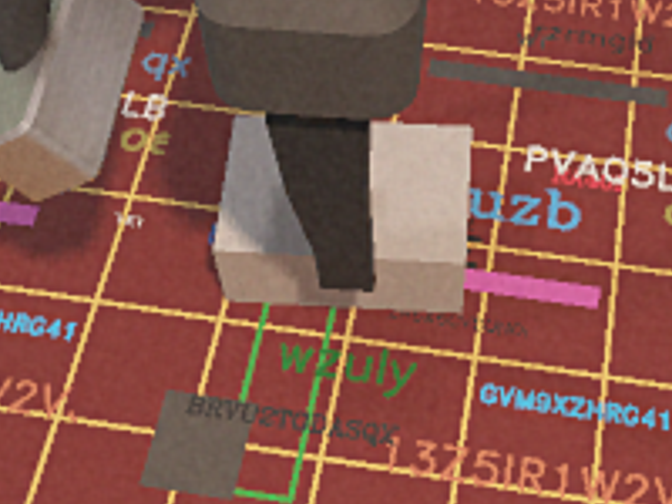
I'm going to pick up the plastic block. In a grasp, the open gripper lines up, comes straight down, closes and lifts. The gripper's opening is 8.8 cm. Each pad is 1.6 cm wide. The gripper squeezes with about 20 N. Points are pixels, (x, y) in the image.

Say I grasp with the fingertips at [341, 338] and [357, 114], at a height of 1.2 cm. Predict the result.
It's held firmly, and lifts cleanly.
